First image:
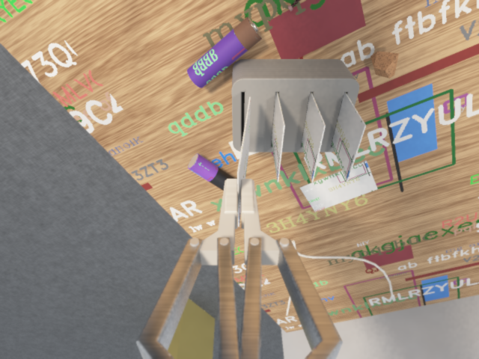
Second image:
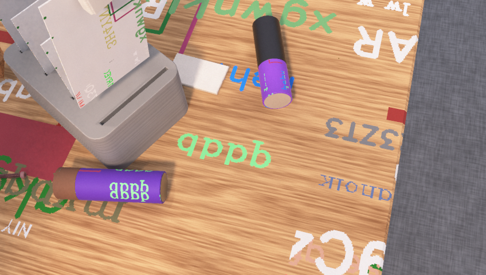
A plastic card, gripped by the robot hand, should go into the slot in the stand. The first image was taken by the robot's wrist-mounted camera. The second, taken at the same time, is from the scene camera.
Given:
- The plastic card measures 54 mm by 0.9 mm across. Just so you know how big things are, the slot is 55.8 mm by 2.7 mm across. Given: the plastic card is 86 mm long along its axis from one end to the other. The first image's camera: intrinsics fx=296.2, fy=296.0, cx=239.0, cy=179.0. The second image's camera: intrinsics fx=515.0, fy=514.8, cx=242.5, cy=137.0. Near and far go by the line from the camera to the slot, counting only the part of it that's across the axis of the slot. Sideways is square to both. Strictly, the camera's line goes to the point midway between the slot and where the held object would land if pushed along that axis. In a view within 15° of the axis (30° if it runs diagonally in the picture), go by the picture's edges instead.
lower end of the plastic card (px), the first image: (249, 125)
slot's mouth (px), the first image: (242, 121)
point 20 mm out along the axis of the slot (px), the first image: (243, 133)
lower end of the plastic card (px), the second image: (115, 81)
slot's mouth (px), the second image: (134, 94)
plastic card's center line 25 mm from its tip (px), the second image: (109, 56)
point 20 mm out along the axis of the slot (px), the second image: (126, 76)
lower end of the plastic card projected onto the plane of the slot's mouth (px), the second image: (122, 95)
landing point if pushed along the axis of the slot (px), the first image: (248, 116)
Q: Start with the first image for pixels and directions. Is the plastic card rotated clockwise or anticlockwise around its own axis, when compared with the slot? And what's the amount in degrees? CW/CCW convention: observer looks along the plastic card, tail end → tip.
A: 0°
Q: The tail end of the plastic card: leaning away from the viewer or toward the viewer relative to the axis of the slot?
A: away
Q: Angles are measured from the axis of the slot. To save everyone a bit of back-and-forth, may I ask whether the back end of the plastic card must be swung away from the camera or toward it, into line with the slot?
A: Toward
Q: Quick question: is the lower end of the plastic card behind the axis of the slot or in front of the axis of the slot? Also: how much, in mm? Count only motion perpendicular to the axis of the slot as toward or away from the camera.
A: 5.2 mm in front
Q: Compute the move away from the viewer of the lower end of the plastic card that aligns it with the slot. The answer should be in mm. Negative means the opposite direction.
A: 5.2
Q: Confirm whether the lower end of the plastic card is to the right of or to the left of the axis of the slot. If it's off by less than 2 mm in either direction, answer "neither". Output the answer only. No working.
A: right
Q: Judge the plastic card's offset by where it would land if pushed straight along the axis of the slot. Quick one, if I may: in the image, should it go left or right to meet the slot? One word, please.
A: left
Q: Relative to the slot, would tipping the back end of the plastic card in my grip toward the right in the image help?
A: Yes
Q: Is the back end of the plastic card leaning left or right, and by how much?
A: Left, 6°
